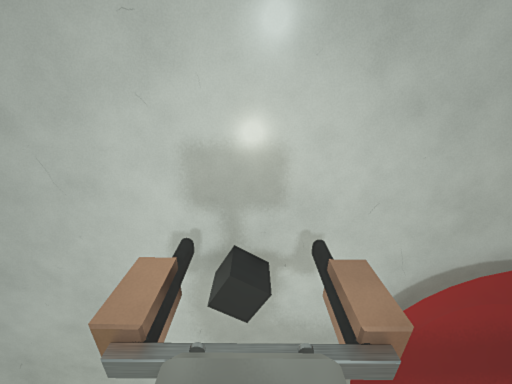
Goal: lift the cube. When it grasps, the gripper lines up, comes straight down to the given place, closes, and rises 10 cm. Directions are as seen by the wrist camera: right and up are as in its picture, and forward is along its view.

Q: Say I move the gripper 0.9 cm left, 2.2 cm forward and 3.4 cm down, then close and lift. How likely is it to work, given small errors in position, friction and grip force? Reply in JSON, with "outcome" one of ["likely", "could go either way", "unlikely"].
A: {"outcome": "likely"}

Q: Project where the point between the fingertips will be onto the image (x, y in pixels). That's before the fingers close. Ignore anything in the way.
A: (240, 285)
